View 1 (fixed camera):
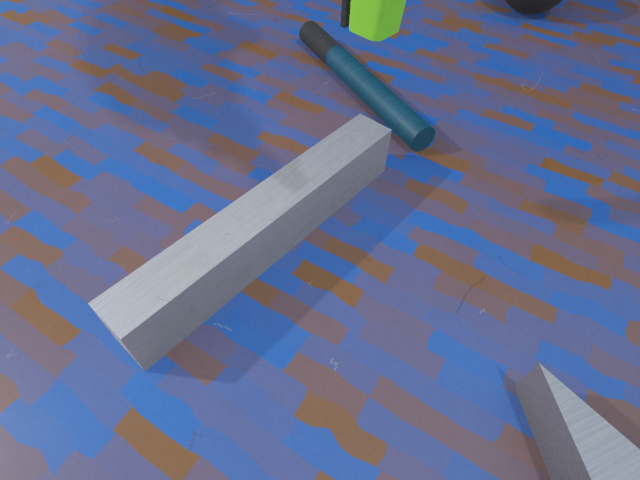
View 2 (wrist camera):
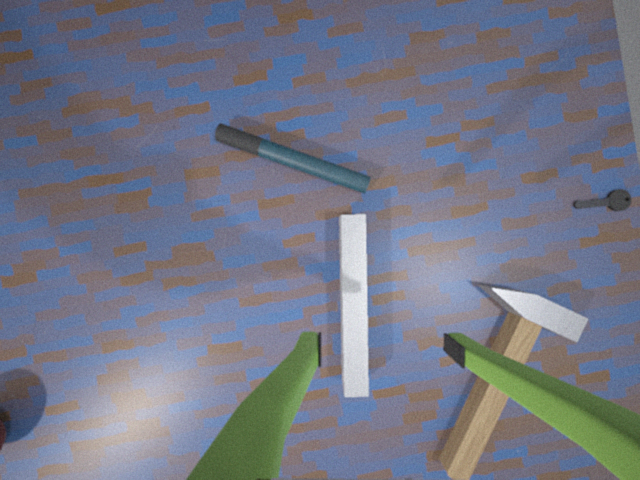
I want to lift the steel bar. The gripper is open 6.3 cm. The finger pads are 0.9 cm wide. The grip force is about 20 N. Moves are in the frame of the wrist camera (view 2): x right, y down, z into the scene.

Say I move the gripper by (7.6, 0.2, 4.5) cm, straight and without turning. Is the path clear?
Yes

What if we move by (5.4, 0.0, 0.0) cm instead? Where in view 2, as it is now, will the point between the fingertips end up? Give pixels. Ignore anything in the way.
(485, 341)

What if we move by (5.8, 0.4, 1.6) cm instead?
(476, 337)

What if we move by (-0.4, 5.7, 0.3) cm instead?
(373, 448)

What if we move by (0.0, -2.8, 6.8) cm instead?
(361, 272)

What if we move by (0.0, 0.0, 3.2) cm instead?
(370, 322)

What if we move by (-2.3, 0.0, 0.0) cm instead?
(337, 341)

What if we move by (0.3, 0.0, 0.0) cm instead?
(388, 341)

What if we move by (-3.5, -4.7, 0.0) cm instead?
(315, 251)
